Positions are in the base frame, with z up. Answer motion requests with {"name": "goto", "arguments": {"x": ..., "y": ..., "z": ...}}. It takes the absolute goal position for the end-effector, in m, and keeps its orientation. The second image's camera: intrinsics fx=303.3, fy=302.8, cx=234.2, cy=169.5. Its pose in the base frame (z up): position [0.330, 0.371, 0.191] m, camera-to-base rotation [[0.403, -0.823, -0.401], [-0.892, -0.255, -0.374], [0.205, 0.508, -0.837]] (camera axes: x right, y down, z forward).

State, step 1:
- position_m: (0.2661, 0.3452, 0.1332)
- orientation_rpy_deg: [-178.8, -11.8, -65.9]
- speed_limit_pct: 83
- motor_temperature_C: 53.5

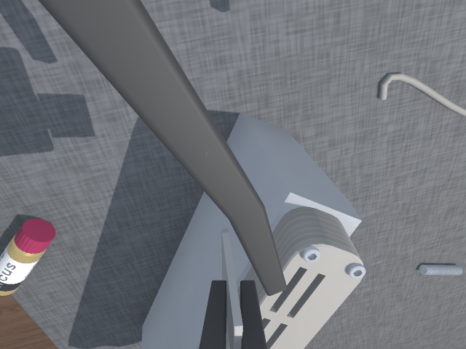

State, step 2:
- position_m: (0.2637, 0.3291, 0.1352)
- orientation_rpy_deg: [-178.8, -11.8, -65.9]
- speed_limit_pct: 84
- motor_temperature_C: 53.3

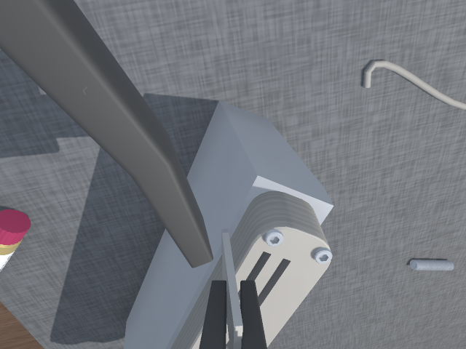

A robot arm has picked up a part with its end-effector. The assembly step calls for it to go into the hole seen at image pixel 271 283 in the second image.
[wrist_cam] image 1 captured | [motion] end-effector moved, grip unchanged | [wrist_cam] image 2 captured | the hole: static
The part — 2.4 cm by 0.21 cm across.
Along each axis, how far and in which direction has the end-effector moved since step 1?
(-0.0024, -0.0161, 0.0020)
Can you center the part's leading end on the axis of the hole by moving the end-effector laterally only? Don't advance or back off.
{"name": "goto", "arguments": {"x": 0.2556, "y": 0.3078, "z": 0.1401}}
